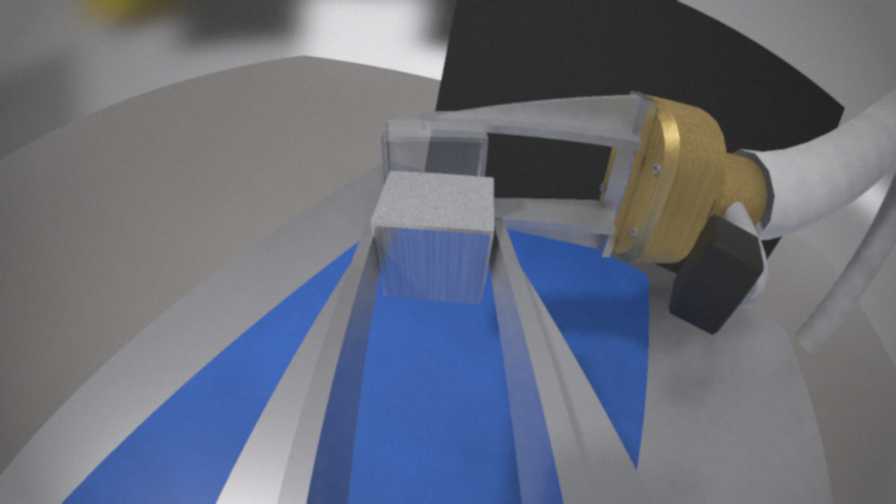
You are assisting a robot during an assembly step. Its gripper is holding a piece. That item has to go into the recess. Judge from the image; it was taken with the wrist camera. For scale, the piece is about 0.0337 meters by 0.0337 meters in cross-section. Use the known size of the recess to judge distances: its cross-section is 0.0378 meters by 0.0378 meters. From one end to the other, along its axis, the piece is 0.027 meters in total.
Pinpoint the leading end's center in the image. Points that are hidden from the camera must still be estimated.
x=440, y=211
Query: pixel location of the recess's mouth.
x=433, y=183
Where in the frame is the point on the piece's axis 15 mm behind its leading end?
x=435, y=241
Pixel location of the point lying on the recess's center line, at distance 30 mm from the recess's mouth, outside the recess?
x=432, y=224
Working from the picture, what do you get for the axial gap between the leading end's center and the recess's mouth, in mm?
24.8
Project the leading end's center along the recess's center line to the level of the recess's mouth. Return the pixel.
x=440, y=180
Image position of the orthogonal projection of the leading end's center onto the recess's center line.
x=433, y=216
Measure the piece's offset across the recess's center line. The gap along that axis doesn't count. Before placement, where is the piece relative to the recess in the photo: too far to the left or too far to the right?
It's too far to the right.
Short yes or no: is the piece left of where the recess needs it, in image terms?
No
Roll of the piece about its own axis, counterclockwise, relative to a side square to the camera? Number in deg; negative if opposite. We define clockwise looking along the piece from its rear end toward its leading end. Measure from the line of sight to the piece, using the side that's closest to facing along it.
+6
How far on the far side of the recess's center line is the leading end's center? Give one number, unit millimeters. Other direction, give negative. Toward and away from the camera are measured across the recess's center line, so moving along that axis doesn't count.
-1.8
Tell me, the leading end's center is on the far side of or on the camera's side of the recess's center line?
Camera's side
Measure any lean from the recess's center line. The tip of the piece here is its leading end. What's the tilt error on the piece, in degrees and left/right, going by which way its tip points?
6° right
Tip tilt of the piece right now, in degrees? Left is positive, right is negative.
-6°
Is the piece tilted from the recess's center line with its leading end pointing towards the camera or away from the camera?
Towards
